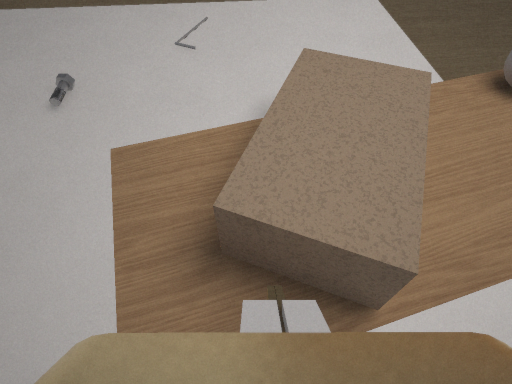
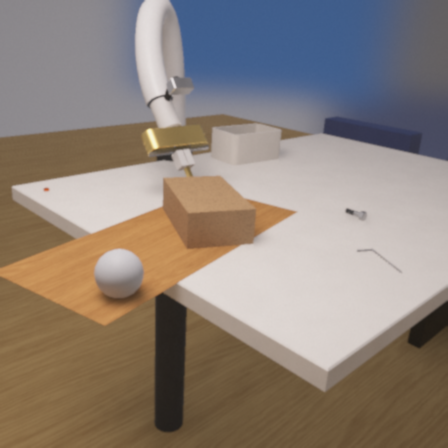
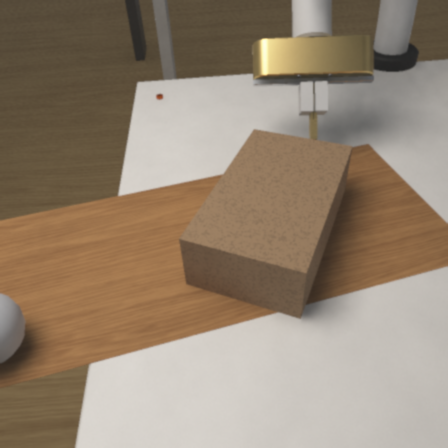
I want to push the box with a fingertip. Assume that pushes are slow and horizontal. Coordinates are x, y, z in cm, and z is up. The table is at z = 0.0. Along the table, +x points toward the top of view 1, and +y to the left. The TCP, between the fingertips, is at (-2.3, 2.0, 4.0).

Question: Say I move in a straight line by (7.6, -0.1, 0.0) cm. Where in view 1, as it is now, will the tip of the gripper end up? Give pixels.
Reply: (272, 180)

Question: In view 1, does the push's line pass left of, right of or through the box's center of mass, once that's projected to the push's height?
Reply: Left of it

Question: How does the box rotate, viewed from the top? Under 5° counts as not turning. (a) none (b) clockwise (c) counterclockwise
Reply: b
